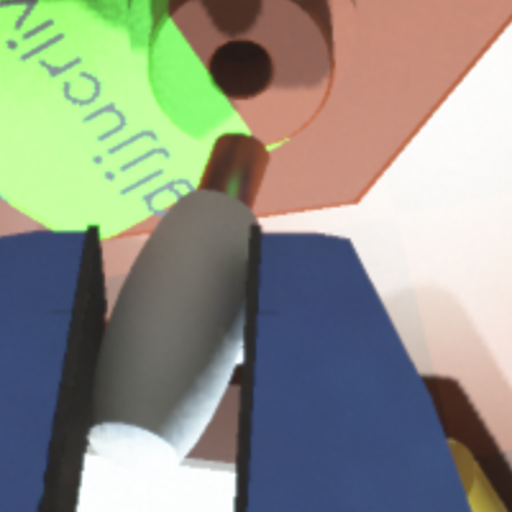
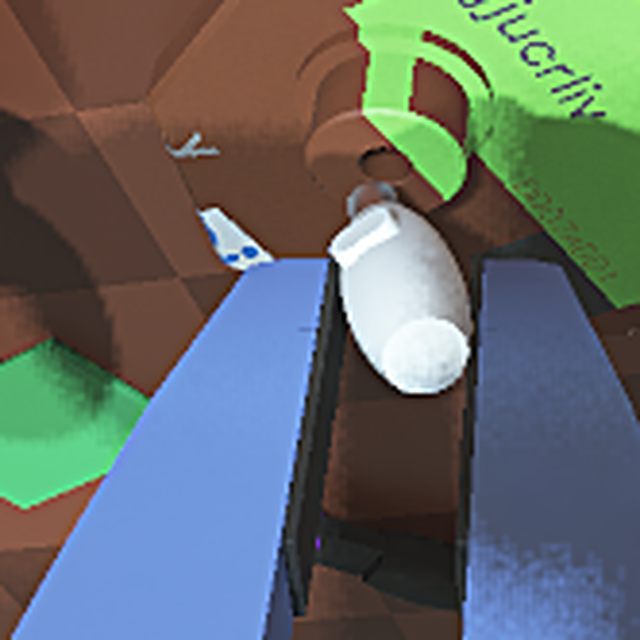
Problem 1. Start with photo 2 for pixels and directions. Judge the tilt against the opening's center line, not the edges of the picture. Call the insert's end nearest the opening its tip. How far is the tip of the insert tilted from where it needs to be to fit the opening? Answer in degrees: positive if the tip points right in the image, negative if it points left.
-12°

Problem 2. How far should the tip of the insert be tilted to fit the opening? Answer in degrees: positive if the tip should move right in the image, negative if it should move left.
+12°

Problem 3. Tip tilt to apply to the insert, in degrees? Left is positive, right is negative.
-12°

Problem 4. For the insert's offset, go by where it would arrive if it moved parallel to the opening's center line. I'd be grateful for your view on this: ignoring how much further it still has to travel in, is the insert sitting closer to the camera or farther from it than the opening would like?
closer

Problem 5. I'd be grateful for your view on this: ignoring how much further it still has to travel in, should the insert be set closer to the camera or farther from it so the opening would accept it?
farther

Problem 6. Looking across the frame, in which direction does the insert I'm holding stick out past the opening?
To the left.

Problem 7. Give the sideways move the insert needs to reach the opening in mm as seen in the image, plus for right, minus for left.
+0.7 mm

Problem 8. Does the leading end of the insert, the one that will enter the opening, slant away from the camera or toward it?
away

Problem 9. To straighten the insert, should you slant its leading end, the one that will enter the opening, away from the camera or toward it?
toward
